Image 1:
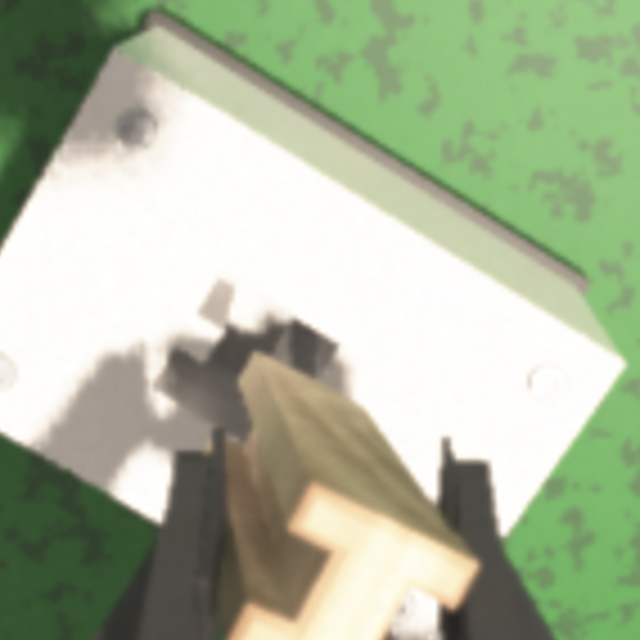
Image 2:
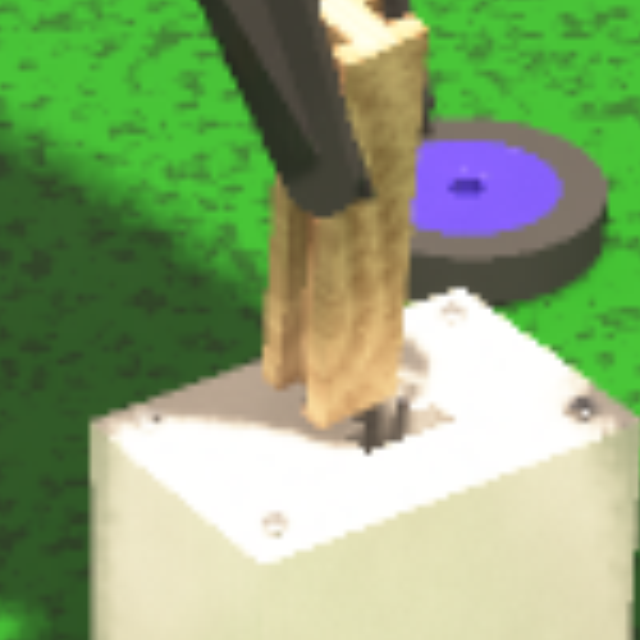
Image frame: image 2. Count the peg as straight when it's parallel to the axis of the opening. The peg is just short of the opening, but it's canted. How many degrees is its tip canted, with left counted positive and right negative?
+2.5°
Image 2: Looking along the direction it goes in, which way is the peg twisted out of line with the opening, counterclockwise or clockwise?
It's twisted 3.8° counterclockwise out of line.
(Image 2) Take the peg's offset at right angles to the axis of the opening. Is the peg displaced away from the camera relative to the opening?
No
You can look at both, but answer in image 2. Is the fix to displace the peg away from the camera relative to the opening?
Yes
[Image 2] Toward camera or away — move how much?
1 mm away from the camera.
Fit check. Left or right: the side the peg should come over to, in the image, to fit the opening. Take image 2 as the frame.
Right
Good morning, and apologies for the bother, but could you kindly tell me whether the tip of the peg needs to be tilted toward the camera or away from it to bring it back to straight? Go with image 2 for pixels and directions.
Toward
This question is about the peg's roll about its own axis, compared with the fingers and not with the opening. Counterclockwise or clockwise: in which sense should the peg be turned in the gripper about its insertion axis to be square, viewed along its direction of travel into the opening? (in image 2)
Counterclockwise
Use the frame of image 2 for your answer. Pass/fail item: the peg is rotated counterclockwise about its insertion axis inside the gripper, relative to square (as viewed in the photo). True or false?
False
